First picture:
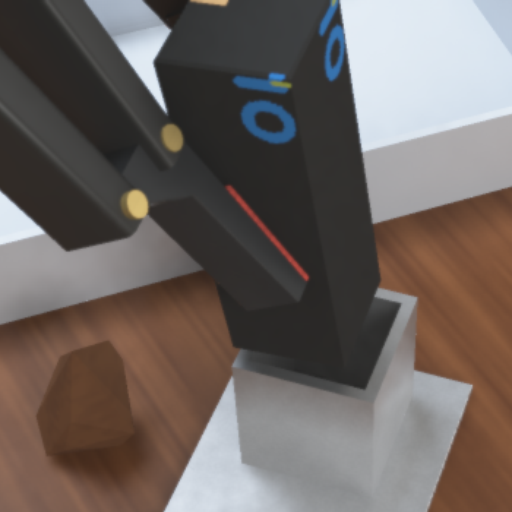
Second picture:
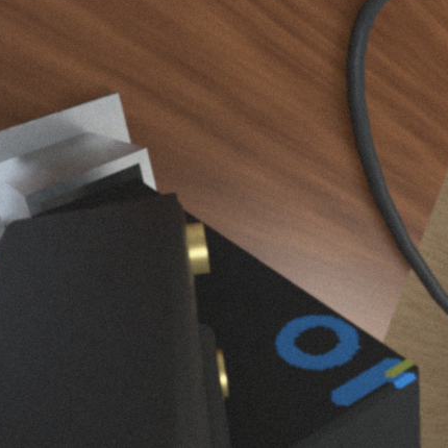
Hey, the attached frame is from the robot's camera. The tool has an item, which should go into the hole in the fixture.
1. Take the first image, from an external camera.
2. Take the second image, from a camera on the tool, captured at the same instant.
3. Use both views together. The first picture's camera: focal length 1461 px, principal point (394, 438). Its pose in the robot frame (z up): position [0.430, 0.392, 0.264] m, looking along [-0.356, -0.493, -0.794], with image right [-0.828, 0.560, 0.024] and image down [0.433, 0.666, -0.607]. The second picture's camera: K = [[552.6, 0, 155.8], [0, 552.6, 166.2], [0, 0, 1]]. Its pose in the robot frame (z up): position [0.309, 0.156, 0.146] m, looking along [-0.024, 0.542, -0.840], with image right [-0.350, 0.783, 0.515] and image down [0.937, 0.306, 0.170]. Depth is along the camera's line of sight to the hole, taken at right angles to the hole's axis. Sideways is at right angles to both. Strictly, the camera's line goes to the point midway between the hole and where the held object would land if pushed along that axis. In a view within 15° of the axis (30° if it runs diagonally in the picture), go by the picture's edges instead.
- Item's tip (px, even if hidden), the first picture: (308, 315)
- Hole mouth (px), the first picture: (326, 331)
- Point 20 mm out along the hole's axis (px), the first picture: (325, 263)
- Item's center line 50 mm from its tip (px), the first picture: (269, 132)
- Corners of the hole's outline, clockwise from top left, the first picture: (290, 275), (401, 303), (365, 390), (248, 360)
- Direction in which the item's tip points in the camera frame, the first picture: [0.09, 0.59, 0.80]
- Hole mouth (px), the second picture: (105, 231)
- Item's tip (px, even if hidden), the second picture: (97, 243)
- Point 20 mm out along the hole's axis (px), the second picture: (149, 258)
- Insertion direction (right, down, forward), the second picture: [-0.51, -0.17, 0.84]
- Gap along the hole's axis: 4 mm
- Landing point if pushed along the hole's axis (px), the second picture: (90, 239)
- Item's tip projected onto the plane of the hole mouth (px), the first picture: (308, 327)
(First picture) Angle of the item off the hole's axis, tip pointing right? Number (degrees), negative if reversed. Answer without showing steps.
+7
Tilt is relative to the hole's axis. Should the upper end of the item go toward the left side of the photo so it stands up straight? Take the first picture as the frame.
No
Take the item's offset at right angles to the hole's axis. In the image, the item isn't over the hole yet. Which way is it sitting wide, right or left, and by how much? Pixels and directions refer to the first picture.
Left, 4 mm
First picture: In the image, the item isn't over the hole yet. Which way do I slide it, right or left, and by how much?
Right, 4 mm
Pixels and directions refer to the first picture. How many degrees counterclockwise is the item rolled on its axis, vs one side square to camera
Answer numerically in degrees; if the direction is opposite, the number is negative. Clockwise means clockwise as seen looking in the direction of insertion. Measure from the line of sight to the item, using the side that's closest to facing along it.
-28
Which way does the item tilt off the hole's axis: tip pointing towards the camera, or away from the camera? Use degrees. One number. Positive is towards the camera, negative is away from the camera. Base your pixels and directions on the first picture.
-1
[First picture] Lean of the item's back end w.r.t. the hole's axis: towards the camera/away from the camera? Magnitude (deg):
Towards, 1°
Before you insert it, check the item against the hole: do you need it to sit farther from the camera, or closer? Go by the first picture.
Closer
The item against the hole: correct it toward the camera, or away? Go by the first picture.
toward the camera
